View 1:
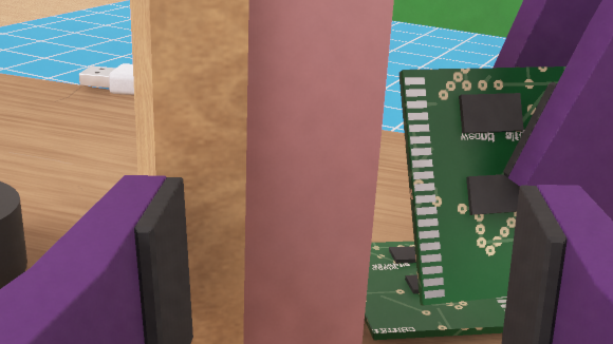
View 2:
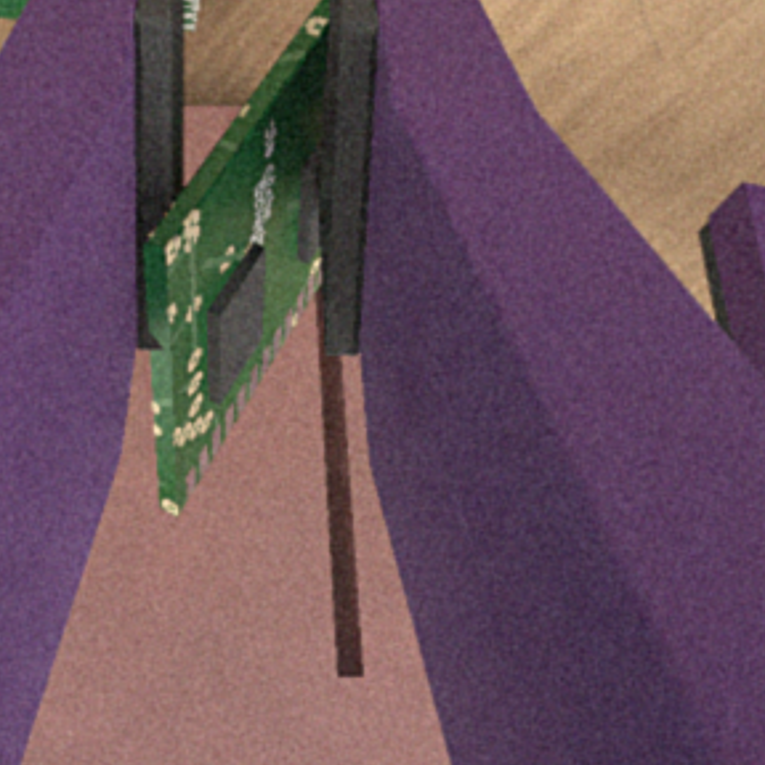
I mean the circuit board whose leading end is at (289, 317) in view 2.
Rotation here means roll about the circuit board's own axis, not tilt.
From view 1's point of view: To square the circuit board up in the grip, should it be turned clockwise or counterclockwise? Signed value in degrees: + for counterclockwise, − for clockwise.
-27
